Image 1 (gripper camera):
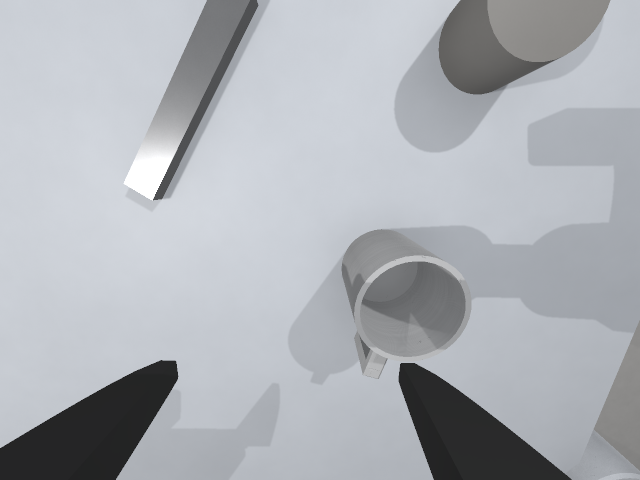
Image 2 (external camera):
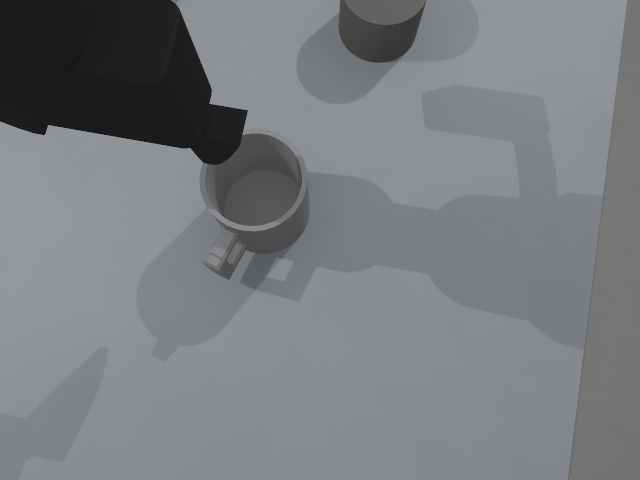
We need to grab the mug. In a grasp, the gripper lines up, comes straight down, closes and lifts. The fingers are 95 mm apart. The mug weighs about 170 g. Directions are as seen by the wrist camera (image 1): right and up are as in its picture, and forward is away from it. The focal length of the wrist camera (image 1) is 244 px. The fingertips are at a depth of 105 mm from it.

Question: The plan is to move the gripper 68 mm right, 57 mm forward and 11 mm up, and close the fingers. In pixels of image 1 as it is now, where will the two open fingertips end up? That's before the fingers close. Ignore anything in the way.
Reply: (330, 306) and (473, 308)

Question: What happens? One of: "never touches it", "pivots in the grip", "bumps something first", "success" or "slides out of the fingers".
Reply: success

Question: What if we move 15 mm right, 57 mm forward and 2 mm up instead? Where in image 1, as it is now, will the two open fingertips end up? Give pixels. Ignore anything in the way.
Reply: (249, 319) and (393, 322)

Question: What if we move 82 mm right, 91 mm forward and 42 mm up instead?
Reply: (347, 255) and (464, 258)

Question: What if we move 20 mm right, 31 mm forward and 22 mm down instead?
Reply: (246, 378) and (417, 380)

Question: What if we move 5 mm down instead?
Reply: (178, 380) and (399, 382)
